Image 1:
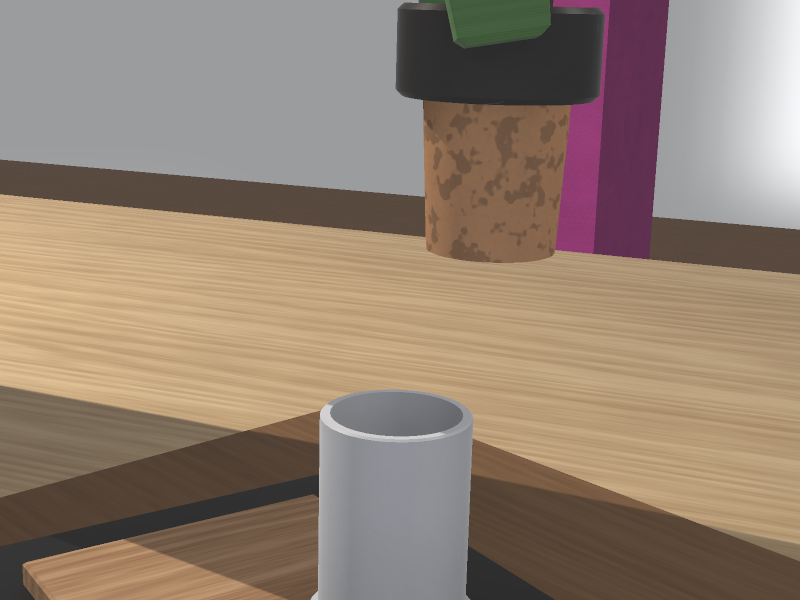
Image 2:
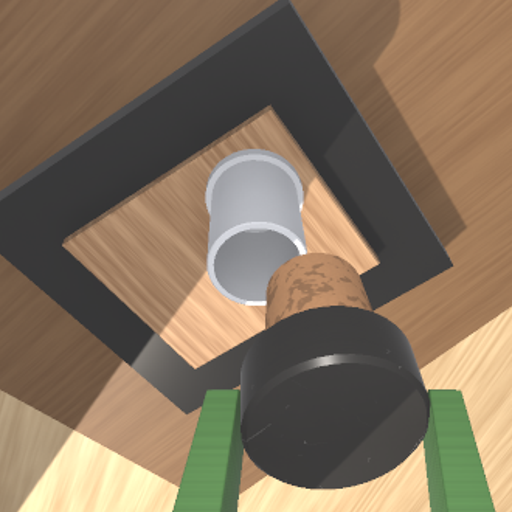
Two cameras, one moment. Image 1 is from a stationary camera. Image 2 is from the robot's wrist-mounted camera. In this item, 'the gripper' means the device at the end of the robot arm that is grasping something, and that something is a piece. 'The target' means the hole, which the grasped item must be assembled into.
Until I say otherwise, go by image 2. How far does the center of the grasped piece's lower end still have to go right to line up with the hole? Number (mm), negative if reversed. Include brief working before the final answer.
Tip at (314, 293), hole at (258, 266)
Gap along the axis ≈ 33.8 mm
Pushed straight in, it lands at (301, 219)
Its miss has a component of 48.1 px right
Scale that way ≈ 3.64 px/mm
Offset = 48.1 / 3.64 = 13.2 mm
=> -13.2
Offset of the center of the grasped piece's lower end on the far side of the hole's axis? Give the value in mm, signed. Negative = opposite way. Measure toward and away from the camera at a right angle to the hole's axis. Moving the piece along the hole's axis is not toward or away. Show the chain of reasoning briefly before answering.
Image 2: tip at (314, 293), hole at (258, 266)
Image 1: tip at (490, 249), hole at (396, 412)
Let g be the gap along the axis, d the offset away from image 2's camera, and s the offset to the right in image 2
s ≈ 13.2 mm
In image 2 it looks 6.7 mm out along the axis: 0.56 g + 0.83 d - 0.05 s = 6.7
In image 1 it looks 28.0 mm out along the axis: 0.94 g - 0.03 d - 0.33 s = 28.0
Solving: g = 34.0 mm, d = -14.1 mm
=> -14.1
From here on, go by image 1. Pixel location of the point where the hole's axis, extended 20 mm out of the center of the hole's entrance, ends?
(399, 308)
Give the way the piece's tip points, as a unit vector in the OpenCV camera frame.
[-0.03, 0.97, 0.24]
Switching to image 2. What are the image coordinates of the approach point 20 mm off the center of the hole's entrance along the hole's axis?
(260, 310)
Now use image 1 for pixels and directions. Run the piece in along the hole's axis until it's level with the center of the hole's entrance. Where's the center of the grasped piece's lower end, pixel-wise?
(481, 437)
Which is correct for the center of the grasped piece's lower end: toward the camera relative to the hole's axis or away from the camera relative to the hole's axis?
toward
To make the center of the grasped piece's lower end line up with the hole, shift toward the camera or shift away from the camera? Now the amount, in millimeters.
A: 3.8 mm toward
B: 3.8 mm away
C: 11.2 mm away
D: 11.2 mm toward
C
